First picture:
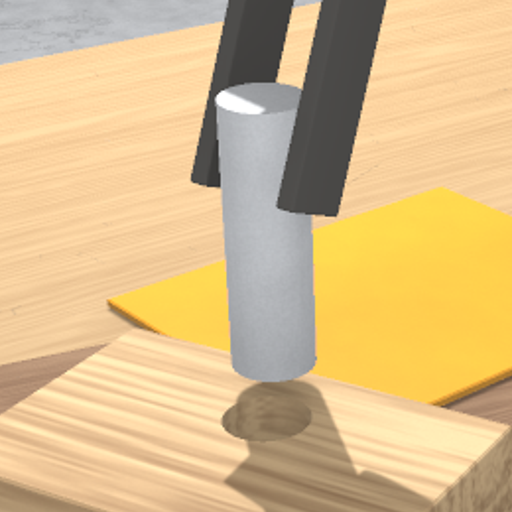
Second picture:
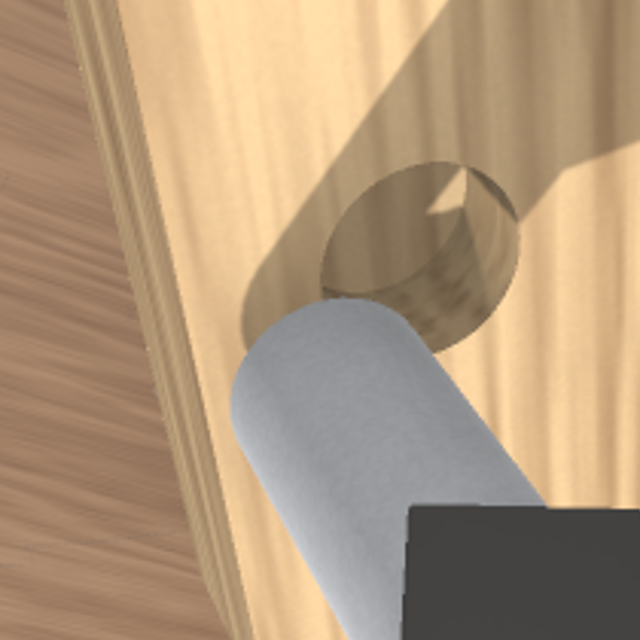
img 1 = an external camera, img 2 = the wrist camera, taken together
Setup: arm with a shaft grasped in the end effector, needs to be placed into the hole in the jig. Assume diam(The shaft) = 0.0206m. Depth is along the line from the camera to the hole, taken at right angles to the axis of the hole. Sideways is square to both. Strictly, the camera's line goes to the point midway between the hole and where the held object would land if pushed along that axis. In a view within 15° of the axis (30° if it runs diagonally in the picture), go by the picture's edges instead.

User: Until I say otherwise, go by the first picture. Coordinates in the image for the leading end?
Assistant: (274, 361)
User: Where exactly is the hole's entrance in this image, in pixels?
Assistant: (266, 418)
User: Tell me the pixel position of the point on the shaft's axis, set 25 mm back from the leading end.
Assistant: (269, 268)
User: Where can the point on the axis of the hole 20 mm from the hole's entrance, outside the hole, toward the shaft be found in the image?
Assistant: (262, 343)
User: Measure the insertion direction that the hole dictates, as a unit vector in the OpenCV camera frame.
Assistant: [0.01, 0.88, 0.47]
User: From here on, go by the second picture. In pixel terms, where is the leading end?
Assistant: (330, 393)
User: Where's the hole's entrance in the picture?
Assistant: (422, 264)
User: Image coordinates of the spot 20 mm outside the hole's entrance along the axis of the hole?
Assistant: (500, 367)
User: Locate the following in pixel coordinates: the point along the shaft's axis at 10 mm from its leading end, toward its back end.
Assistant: (365, 447)
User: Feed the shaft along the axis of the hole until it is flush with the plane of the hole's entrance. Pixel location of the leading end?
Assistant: (305, 354)
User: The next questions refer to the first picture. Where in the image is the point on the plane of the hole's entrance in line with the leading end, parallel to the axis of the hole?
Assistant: (275, 388)
